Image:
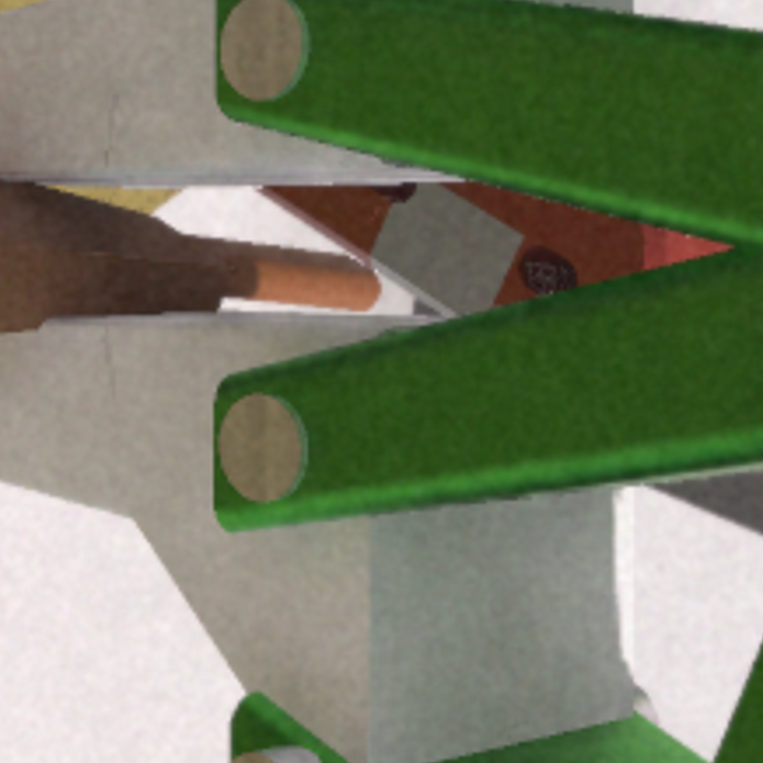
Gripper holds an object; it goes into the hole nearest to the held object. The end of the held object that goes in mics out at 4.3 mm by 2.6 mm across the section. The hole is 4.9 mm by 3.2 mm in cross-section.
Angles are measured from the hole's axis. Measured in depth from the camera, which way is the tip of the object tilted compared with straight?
Away from the camera
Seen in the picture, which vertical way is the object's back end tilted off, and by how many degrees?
Up, 3°
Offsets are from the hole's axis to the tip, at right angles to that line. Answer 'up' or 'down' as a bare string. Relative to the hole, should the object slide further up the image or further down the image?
up
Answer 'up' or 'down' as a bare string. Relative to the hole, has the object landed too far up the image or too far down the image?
down
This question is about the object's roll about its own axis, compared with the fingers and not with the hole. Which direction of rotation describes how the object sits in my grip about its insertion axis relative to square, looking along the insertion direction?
Clockwise
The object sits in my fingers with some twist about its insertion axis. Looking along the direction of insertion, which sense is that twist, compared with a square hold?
Clockwise
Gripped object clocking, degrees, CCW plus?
-27°
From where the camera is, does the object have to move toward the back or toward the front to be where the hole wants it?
back
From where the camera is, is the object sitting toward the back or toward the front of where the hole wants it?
front
